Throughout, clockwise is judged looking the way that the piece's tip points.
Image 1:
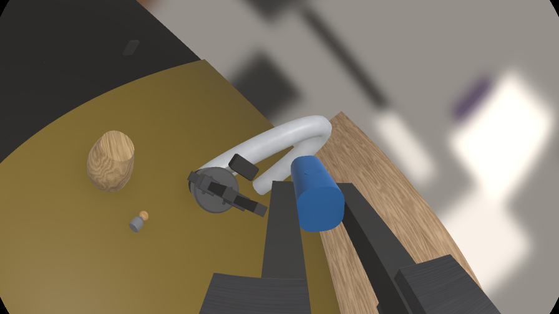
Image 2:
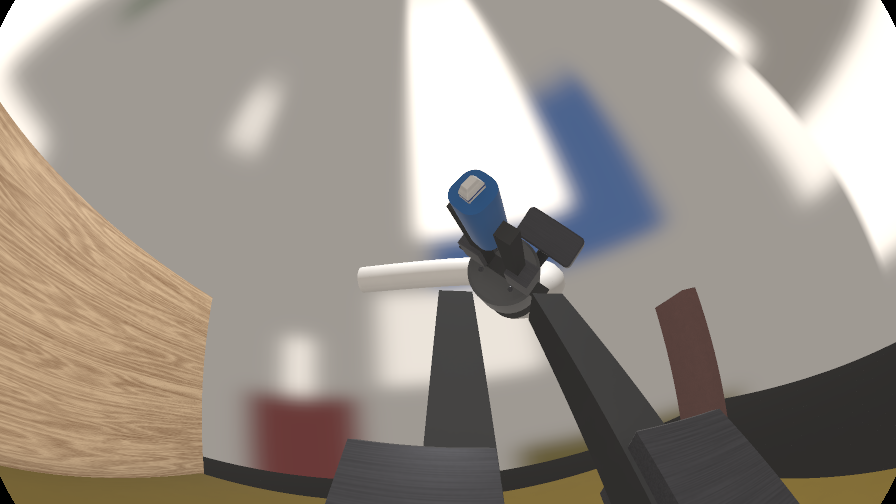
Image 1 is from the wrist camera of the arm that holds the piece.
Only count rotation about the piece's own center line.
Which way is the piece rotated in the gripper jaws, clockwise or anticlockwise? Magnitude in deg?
Anticlockwise, 8°
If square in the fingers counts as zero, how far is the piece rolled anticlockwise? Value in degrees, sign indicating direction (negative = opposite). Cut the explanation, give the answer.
+8
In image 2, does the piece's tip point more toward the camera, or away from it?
Toward
